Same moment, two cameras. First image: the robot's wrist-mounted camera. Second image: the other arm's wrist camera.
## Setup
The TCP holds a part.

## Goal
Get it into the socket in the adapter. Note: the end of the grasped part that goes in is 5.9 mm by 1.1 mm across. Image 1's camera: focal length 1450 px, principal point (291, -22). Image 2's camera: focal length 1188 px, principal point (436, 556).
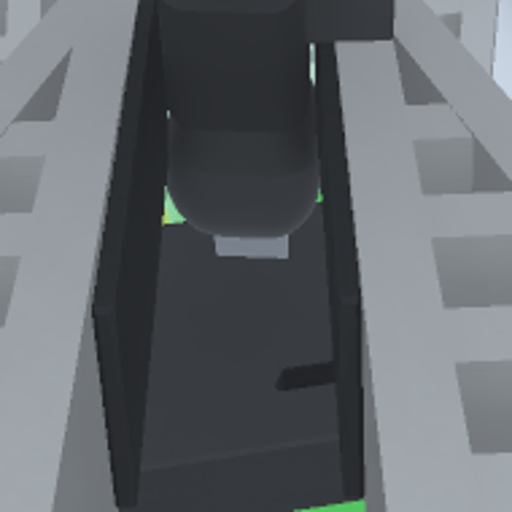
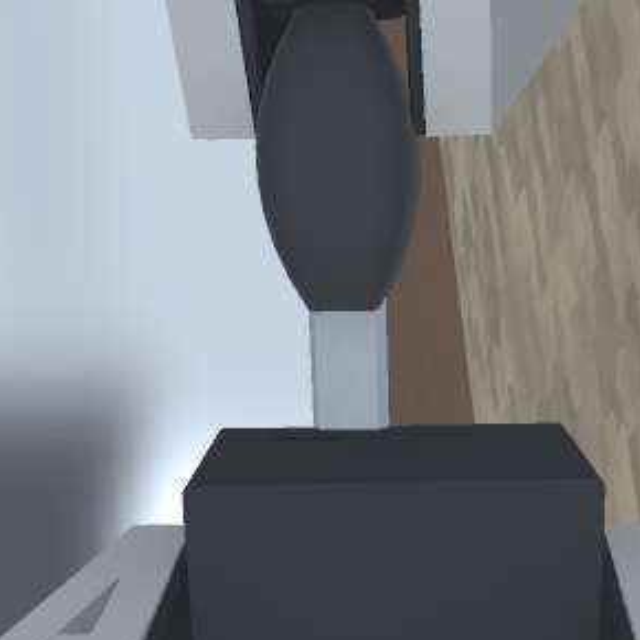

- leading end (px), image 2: (349, 428)

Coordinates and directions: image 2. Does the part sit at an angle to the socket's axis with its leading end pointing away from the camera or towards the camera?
towards

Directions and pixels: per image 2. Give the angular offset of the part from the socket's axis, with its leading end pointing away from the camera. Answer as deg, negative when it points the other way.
-4.5
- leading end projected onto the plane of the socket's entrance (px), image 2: (351, 466)
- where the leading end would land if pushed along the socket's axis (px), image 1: (254, 267)
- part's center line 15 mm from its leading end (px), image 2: (342, 223)
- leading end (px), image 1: (252, 251)

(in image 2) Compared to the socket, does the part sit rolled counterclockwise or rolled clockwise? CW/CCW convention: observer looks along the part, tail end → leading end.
clockwise
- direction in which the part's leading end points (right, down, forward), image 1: [0.01, 0.55, 0.84]

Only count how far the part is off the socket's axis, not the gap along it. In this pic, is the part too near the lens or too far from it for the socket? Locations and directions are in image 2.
Too near

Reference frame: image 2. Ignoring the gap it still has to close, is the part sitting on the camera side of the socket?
Yes
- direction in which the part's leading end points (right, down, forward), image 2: [0.02, 0.97, 0.23]
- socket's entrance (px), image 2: (311, 439)
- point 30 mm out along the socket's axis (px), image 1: (310, 190)
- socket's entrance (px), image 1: (315, 374)

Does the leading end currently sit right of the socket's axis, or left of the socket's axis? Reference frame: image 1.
left

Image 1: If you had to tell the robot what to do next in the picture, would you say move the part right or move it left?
I'd say move it right.
